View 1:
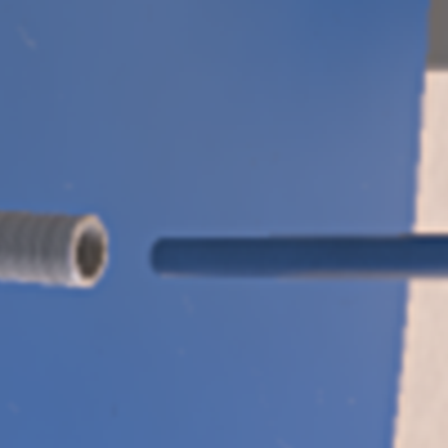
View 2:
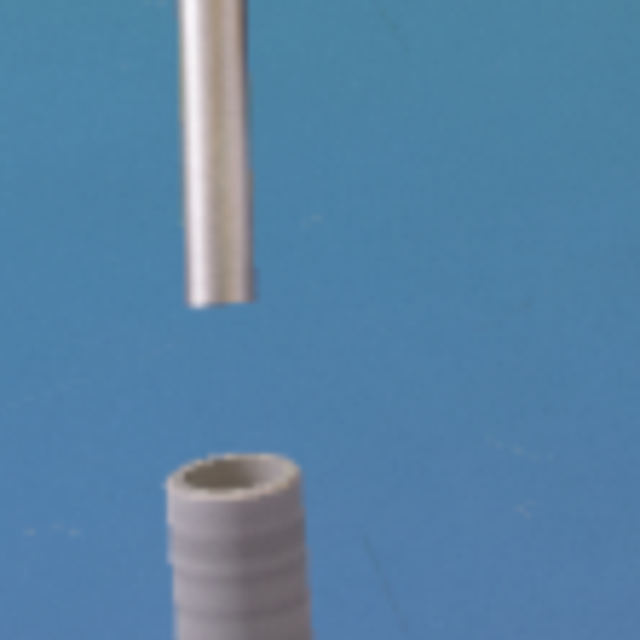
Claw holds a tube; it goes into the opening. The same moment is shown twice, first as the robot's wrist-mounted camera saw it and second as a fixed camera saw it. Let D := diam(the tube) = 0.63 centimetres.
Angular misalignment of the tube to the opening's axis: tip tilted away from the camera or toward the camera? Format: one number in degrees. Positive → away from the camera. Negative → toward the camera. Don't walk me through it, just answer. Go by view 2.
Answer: -17
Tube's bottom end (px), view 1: (163, 257)
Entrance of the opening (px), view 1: (90, 251)
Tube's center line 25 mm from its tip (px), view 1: (285, 257)
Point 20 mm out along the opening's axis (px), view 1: (198, 259)
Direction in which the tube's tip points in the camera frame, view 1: [-0.64, 0.09, 0.76]
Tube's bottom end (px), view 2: (220, 303)
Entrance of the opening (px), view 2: (233, 474)
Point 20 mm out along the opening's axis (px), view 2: (217, 253)
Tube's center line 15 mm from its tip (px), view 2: (215, 132)
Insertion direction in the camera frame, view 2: [0.05, 0.99, 0.15]
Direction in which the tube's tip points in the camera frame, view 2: [0.05, 0.99, -0.15]
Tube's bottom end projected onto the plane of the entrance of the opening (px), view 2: (232, 466)
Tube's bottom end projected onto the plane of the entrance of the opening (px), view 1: (83, 251)
